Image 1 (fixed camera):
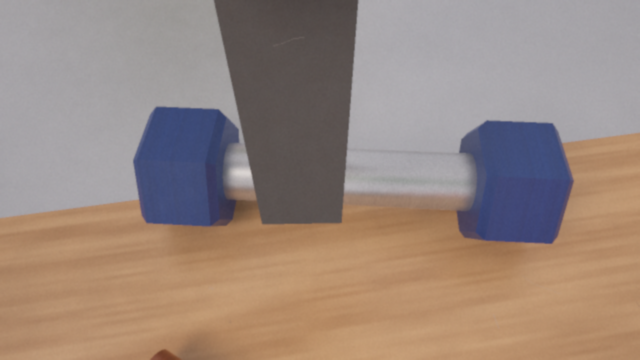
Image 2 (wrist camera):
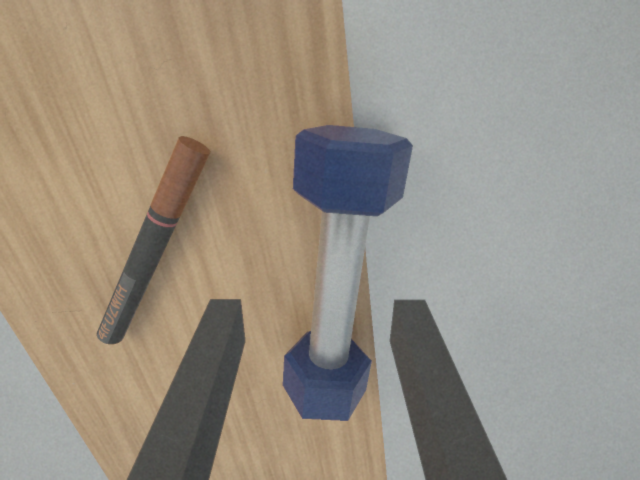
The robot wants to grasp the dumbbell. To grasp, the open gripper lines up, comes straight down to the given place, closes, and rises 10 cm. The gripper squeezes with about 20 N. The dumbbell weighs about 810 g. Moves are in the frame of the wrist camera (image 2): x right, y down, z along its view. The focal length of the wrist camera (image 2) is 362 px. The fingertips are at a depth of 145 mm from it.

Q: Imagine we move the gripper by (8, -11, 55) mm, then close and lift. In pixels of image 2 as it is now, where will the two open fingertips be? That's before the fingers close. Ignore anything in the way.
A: (279, 278) and (386, 278)

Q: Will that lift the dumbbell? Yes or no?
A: Yes

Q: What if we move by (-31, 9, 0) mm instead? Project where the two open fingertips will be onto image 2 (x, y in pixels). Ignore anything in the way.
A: (166, 342) and (313, 342)

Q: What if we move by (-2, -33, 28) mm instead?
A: (252, 237) and (375, 238)

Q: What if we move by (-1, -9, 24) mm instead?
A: (251, 289) and (377, 289)

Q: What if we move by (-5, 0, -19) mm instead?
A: (219, 330) and (388, 330)
